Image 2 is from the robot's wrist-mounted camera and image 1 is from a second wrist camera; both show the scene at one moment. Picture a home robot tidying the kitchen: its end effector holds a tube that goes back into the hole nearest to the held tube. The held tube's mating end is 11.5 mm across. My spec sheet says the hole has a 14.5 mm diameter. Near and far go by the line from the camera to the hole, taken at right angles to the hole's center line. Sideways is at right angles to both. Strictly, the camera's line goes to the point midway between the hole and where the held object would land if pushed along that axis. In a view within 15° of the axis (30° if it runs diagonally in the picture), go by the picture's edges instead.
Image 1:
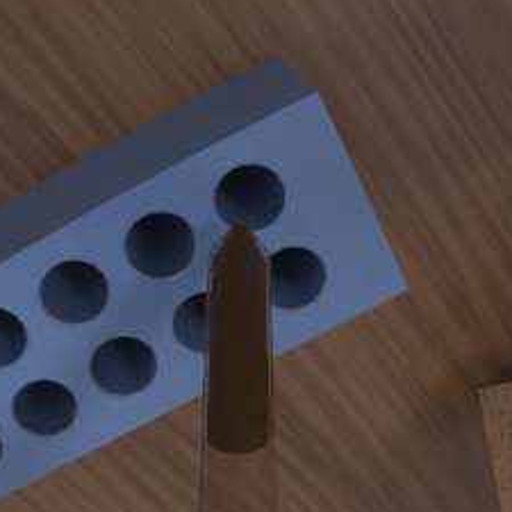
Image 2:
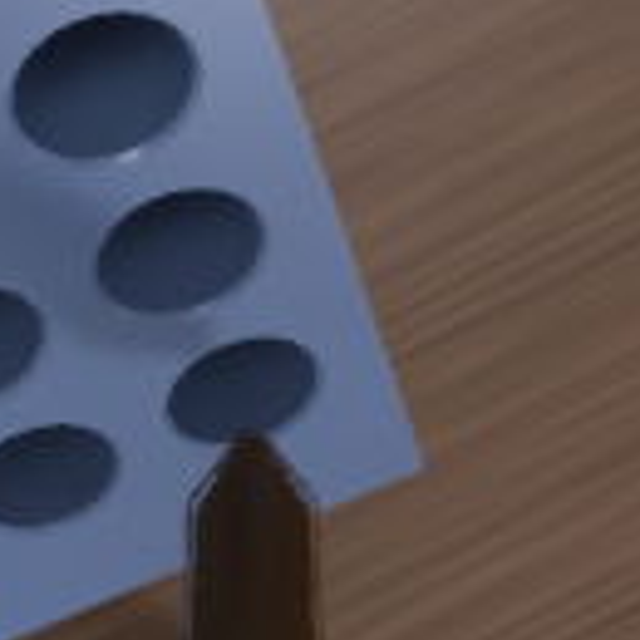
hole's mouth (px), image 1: [250, 199]
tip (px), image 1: [239, 226]
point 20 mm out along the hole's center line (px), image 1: [267, 234]
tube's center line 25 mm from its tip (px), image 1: [238, 316]
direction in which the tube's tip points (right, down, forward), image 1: [0.00, -0.77, 0.64]
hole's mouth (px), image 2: [244, 396]
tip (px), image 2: [252, 441]
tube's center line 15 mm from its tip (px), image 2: [252, 552]
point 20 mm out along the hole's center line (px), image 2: [309, 559]
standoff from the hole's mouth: 9 mm
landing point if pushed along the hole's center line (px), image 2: [225, 372]
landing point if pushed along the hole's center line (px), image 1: [233, 211]
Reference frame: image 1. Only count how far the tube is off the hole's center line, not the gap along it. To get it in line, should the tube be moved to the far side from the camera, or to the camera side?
To the camera side, 1 mm.
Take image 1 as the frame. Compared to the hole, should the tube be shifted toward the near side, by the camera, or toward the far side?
Toward the near side, 1 mm.
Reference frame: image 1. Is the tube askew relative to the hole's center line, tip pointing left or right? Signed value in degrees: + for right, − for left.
14
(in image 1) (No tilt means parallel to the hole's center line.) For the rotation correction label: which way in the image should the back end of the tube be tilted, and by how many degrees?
Right, 14°
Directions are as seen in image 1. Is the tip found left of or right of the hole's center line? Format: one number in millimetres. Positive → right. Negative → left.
-4
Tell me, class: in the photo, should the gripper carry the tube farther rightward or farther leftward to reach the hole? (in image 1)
It should carry it farther rightward.
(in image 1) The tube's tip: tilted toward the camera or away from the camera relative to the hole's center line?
toward
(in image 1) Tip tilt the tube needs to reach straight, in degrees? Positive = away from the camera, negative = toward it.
+14°
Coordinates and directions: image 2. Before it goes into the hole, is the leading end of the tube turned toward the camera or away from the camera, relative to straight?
away
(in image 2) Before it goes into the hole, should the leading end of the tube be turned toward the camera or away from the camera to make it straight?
toward
